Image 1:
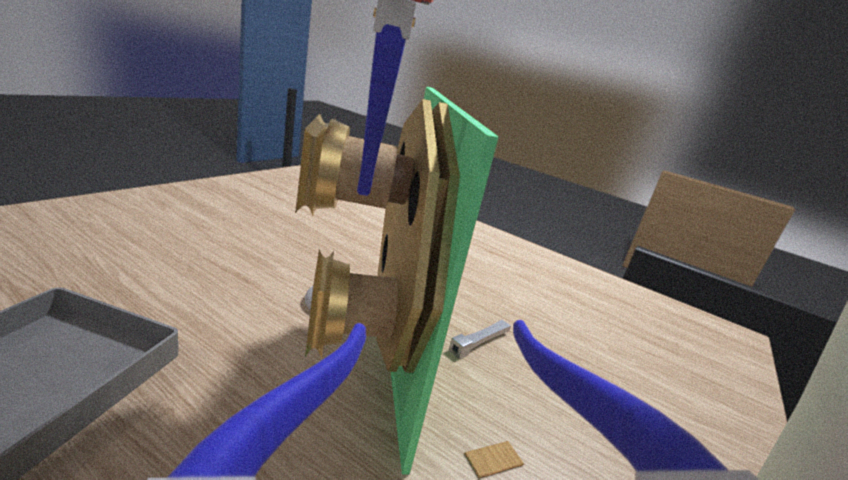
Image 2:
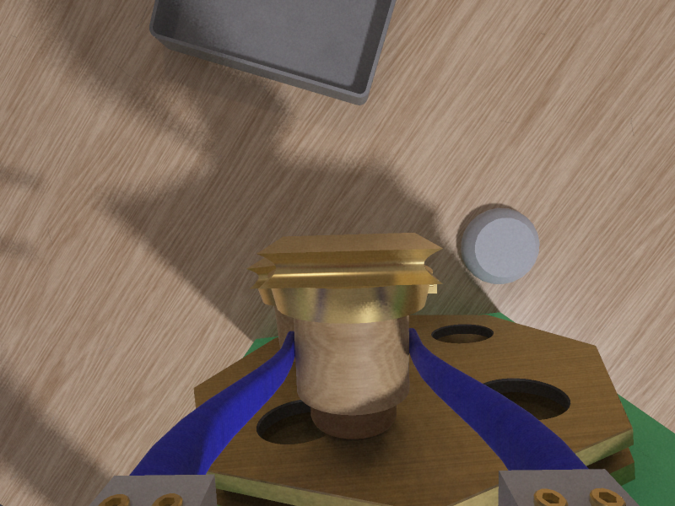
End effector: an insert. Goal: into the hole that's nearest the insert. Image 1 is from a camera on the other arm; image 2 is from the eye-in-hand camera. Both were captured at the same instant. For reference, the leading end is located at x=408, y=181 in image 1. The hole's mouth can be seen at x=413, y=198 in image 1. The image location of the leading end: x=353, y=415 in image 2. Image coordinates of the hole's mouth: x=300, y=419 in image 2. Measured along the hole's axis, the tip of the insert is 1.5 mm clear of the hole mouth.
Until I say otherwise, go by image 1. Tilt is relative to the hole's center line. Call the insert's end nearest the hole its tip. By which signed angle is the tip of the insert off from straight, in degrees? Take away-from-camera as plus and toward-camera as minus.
-4°

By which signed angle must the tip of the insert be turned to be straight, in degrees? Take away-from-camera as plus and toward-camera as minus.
+4°

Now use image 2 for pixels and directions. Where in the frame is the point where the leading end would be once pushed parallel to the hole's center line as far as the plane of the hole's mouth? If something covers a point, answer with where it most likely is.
x=354, y=419

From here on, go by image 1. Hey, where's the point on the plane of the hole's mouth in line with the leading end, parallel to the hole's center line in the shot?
x=411, y=181

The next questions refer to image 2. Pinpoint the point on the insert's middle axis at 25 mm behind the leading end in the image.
x=352, y=351

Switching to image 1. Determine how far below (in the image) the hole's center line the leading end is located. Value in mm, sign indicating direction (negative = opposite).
-10.3

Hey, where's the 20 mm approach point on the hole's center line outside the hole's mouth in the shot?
x=381, y=194

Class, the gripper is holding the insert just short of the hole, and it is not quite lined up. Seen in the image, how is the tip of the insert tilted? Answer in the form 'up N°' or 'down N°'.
down 3°

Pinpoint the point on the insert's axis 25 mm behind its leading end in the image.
x=371, y=173

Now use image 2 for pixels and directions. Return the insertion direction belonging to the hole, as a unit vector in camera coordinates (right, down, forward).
[0.12, 0.99, 0.11]

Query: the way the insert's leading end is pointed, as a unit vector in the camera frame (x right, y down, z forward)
[0.03, 0.99, 0.14]

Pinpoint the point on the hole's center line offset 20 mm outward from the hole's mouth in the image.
x=294, y=369

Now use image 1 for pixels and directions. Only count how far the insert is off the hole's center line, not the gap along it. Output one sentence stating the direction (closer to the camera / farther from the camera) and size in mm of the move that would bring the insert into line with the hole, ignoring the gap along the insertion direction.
Move it 18.5 mm closer to the camera.

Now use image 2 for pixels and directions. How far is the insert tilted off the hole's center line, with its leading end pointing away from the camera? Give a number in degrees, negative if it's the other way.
2
